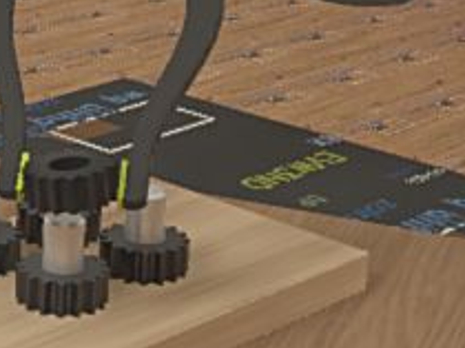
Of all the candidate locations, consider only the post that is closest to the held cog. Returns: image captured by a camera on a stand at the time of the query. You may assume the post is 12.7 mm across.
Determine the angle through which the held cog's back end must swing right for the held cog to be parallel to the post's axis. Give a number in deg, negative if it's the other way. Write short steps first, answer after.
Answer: Lower end at (73, 198)
10 mm back along its center line: (69, 167)
If it were straight, that would be at (74, 167)
The difference has a component of 4.7 px left
At about 3.36 px/mm, that's 4.7 / 3.36 = 1.4 mm
Its back end leans asin(1.4 / 10) = 8° that way, so its lower end points right
So: 8
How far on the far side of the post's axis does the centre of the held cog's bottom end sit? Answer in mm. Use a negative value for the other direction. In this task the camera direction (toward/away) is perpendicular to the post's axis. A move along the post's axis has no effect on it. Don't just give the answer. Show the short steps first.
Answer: Lower end at (73, 198), post at (64, 216)
Gap along the axis ≈ 9.4 mm
Pushed straight on, it lands at (71, 227)
Its miss has a component of 10.2 px to the near side
Scale that way ≈ 1.19 px/mm
Offset = 10.2 / 1.19 = 8.6 mm
So: -8.6
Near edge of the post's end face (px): (64, 223)
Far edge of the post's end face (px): (64, 210)
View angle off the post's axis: 69°
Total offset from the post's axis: 8.8 mm
